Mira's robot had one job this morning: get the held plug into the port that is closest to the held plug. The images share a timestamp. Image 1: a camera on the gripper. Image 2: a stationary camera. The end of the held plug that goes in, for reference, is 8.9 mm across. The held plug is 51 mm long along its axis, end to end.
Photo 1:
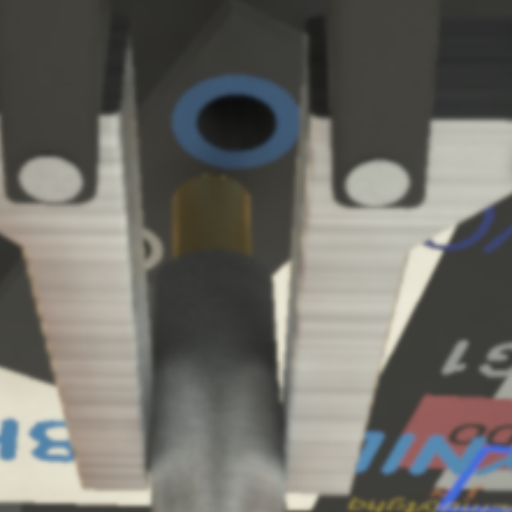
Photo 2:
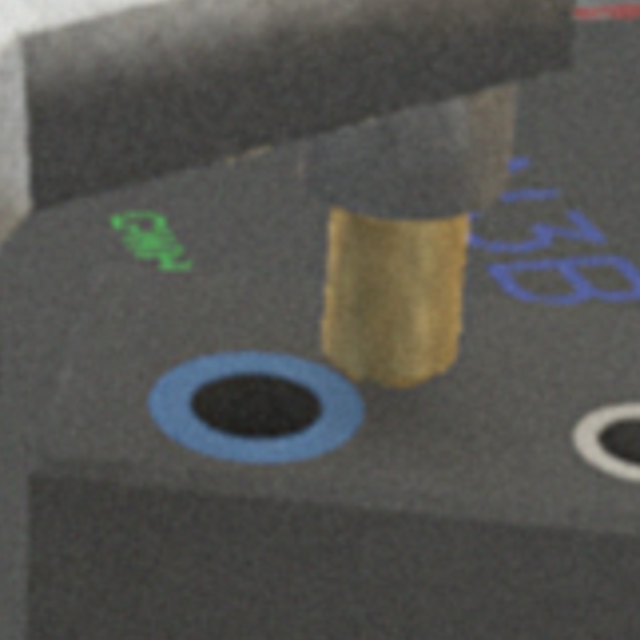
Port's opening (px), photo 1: (236, 123)
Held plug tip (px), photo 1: (210, 192)
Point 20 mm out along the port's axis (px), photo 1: (234, 261)
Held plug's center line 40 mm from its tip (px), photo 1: (218, 494)
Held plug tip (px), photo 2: (388, 366)
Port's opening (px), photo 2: (256, 406)
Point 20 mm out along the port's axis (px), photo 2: (272, 141)
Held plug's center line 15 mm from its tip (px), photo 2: (403, 163)
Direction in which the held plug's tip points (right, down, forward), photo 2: [0.00, 0.85, 0.53]
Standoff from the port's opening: 3.0 mm
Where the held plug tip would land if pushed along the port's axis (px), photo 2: (384, 403)
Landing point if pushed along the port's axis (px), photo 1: (211, 174)
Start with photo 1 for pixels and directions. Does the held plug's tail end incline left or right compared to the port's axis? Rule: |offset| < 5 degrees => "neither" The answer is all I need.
neither
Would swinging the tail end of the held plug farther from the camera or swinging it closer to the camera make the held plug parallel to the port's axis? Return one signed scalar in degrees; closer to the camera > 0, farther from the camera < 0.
0
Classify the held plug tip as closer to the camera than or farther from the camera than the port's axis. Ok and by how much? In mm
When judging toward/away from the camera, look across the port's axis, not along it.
Farther, 8.4 mm
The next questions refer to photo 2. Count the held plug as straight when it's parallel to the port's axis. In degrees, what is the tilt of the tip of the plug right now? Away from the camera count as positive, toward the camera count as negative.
-2°
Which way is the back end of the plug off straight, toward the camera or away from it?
Away from the camera, by 2°.
